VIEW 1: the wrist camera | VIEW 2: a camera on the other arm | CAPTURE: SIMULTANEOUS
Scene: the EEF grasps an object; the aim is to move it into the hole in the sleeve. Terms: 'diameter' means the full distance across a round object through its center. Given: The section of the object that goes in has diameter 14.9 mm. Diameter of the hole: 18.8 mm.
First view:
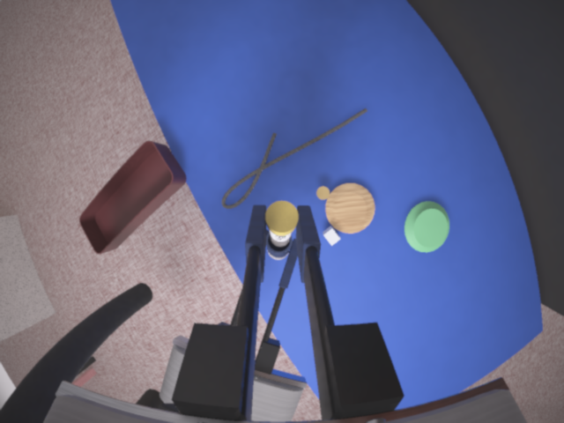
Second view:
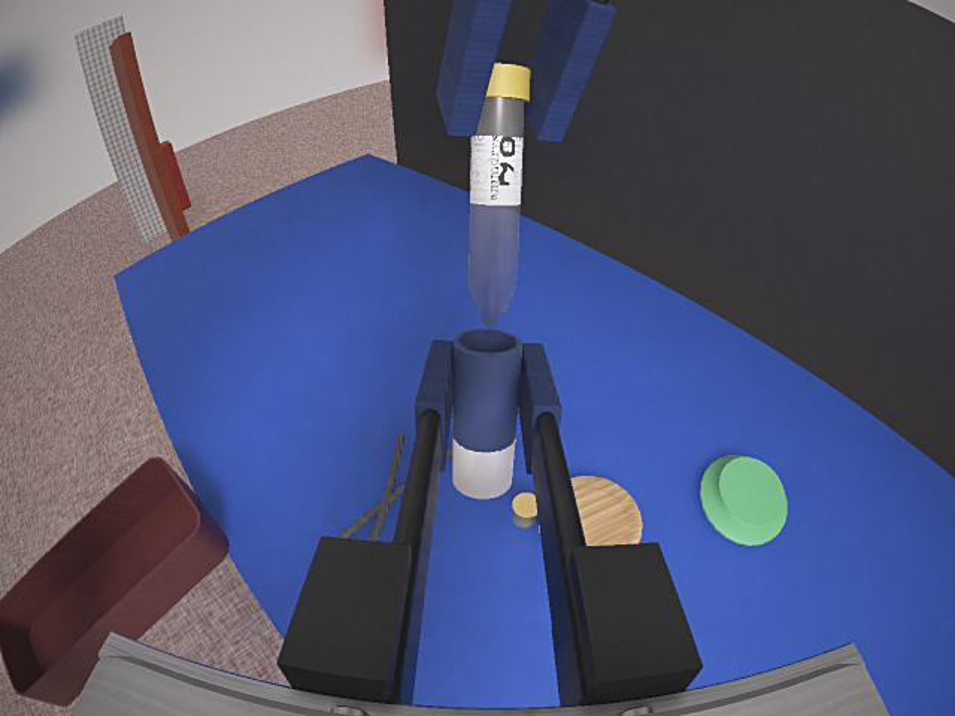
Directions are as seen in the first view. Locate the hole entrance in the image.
(279, 240)
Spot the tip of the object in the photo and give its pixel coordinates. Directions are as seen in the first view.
(280, 239)
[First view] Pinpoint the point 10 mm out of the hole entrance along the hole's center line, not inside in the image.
(279, 238)
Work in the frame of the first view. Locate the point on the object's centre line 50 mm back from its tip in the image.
(281, 227)
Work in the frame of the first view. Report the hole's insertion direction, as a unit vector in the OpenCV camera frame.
[-0.02, 0.26, 0.96]
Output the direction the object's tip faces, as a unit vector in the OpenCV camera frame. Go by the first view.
[-0.02, 0.26, 0.96]
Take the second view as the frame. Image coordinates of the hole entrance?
(487, 340)
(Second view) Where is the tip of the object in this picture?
(490, 326)
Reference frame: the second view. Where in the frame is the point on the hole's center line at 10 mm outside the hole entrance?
(489, 311)
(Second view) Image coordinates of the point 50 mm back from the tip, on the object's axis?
(496, 166)
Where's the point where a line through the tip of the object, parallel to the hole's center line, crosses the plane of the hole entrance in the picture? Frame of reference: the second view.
(490, 340)
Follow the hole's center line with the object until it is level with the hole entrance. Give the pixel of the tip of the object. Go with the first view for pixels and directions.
(279, 240)
